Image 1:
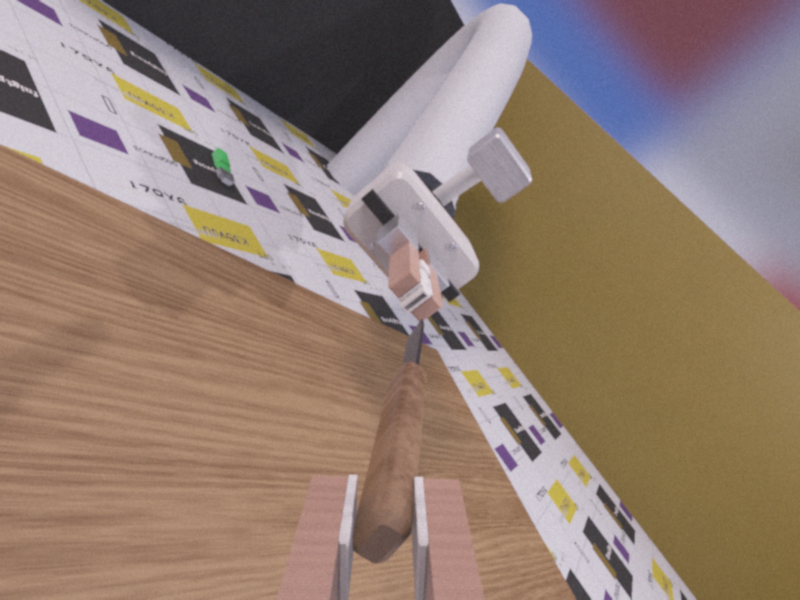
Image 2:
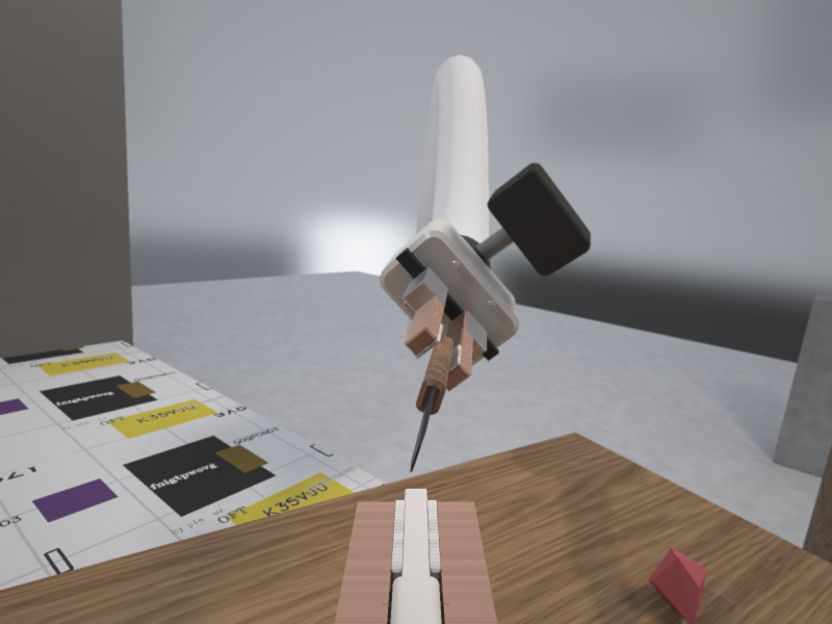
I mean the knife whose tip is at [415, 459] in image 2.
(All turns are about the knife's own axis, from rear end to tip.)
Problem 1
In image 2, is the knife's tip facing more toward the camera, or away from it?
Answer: toward
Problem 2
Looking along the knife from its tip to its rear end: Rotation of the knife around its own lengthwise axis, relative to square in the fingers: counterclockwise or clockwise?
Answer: counterclockwise
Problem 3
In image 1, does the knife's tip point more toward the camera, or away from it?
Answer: away
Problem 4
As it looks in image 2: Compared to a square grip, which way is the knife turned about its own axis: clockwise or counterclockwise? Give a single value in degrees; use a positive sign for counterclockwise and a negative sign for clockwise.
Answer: 31
